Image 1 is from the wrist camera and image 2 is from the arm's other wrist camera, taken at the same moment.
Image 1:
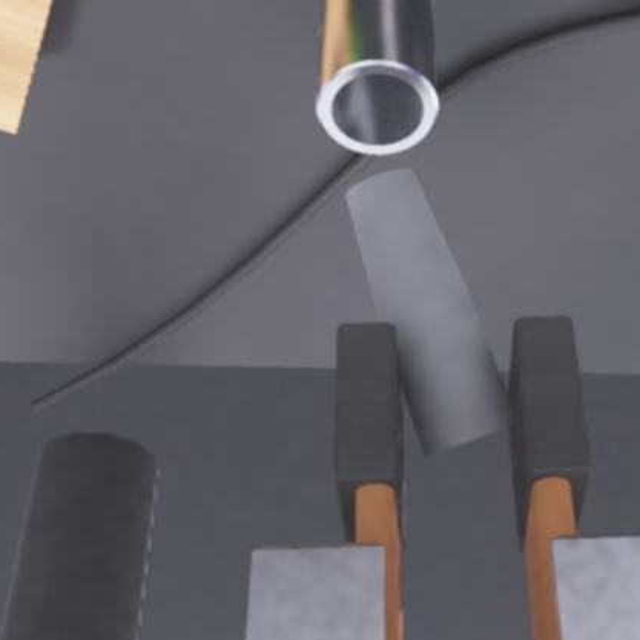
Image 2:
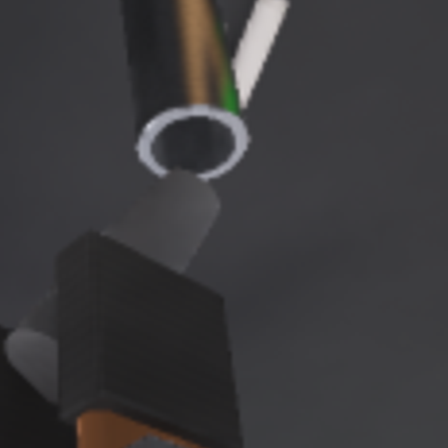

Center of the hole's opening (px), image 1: (377, 111)
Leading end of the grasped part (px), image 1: (379, 183)
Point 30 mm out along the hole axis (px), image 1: (378, 271)
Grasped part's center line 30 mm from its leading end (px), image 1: (452, 384)
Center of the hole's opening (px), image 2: (193, 146)
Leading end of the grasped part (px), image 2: (189, 196)
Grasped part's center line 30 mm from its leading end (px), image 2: (83, 329)
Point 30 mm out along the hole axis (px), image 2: (216, 302)
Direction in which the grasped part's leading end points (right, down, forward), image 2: [0.54, -0.65, 0.53]
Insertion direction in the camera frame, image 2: [-0.03, -0.82, 0.57]
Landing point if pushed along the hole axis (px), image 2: (180, 139)
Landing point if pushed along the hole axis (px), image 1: (379, 125)
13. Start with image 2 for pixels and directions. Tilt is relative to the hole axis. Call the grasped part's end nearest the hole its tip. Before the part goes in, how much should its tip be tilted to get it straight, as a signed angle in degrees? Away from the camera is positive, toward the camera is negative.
-12°
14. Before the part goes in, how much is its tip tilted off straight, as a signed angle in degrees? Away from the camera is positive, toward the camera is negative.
+12°
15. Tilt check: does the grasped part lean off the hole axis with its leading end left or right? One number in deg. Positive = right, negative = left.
33
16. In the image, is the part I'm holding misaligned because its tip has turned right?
Yes
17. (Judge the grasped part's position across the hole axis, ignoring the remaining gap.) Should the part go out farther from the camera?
Yes
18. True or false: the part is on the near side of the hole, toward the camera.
True
